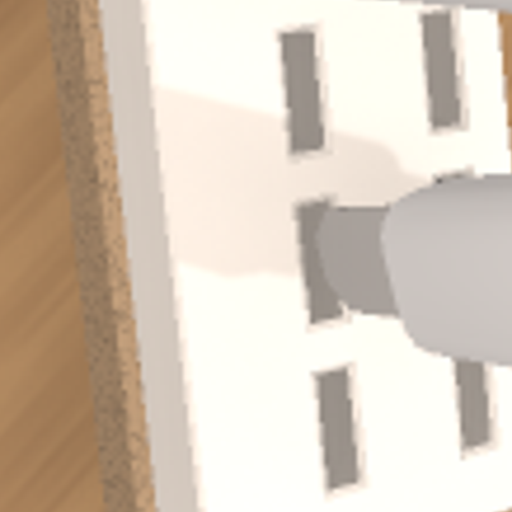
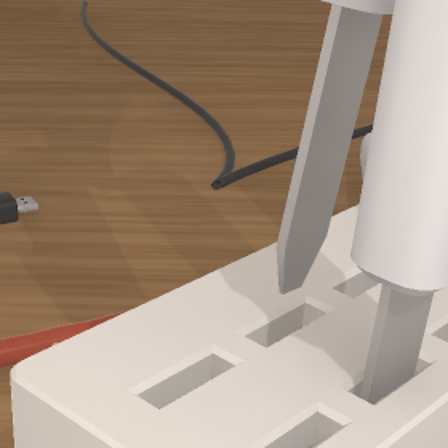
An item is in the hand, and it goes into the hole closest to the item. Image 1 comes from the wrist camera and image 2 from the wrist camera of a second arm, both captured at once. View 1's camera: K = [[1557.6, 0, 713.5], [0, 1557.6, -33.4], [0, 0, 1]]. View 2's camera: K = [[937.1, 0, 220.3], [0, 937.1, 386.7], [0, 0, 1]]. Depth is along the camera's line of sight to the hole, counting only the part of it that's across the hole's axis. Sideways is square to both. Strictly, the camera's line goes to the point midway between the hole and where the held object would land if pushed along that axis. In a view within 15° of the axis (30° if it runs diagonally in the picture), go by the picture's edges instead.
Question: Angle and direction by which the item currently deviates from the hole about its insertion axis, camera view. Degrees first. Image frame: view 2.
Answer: 6° counterclockwise

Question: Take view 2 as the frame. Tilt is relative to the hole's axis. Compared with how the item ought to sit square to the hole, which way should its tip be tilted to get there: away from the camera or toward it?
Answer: Away from the camera

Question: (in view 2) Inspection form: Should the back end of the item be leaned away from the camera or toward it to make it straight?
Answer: The back end should be leaned 8° toward the camera.

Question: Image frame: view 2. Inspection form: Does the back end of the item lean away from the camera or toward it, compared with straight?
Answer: The back end leans 8° away from the camera.

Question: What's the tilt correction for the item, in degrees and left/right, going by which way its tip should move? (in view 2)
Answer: 5° right

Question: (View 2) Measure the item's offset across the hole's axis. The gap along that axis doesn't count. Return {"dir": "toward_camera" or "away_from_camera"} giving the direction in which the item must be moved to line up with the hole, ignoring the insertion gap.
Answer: {"dir": "toward_camera"}

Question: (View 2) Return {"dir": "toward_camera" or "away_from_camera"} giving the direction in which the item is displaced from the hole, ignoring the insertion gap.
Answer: {"dir": "away_from_camera"}
